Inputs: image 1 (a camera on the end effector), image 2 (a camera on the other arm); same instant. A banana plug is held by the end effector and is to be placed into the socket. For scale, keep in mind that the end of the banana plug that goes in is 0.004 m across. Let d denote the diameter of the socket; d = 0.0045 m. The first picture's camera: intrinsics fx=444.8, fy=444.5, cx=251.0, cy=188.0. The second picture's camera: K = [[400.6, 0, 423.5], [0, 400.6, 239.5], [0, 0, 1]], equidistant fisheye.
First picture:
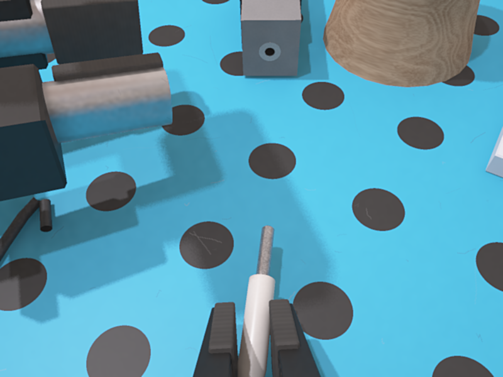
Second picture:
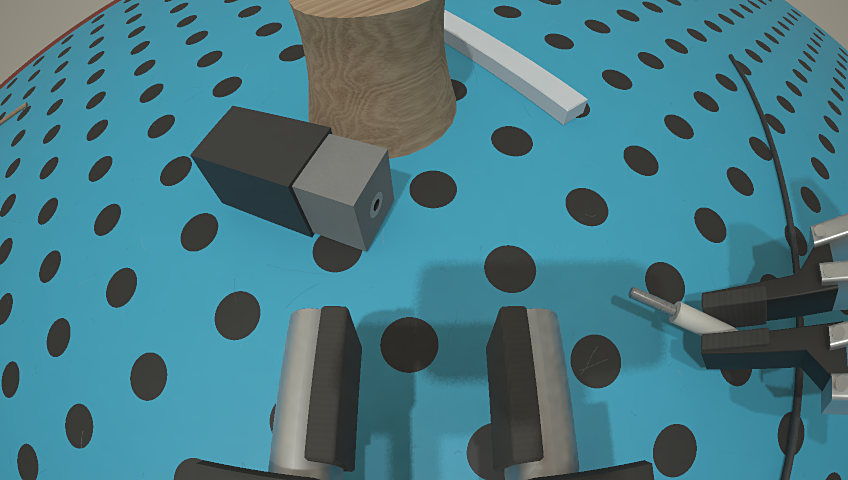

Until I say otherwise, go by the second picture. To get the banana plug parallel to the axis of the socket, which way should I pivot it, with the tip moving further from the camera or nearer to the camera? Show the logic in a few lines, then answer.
Tip at [630, 291]
30 mm back along its center line: [702, 324]
If it were straight, that would be at [703, 316]
The difference has a component of 2.2 px nearer to the camera
At about 1.35 px/mm, that's 2.2 / 1.35 = 1.6 mm
Its tail end leans asin(1.6 / 30) = 3° that way, so its tip points further from the camera
Answer: nearer
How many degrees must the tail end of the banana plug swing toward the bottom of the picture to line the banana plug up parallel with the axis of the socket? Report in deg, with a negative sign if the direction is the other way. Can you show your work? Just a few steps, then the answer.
Tip at [630, 291]
30 mm back along its center line: [702, 324]
If it were straight, that would be at [703, 316]
The difference has a component of 7.3 px toward the bottom of the picture
At about 2.96 px/mm, that's 7.3 / 2.96 = 2.5 mm
Its tail end leans asin(2.5 / 30) = 5° that way, so its tip points toward the top of the picture
Answer: -5
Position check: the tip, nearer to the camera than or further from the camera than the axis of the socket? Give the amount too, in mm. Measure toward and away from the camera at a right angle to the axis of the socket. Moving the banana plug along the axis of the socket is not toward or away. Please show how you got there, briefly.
The second picture: tip at [630, 291], socket at [376, 204]
The first picture: tip at [268, 227], socket at [269, 51]
Let g be the gap along the axis, d the offset away from the second picture's camera, and s the offset downward in the second picture
s ≈ 0.6 mm
In the second picture it looks 84.7 mm out along the axis: 0.94 g + 0.33 d = 84.7
In the first picture it looks -0.7 mm across the axis (right is positive): 0.5 d - 0.87 s = -0.7
Solving: g = 90.2 mm, d = -0.4 mm
Answer: nearer, 0.4 mm
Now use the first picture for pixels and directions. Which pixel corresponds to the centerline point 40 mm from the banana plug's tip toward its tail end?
[253, 357]
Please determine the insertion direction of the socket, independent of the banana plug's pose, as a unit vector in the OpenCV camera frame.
[0.02, -0.80, 0.60]
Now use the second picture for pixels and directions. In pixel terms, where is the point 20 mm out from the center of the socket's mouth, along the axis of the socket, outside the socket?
[431, 222]
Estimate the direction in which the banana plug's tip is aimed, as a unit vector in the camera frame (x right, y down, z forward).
[-0.89, -0.39, 0.25]
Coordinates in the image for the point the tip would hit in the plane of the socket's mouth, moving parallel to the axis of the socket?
[375, 206]
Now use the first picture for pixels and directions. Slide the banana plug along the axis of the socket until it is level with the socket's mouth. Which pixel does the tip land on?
[268, 51]
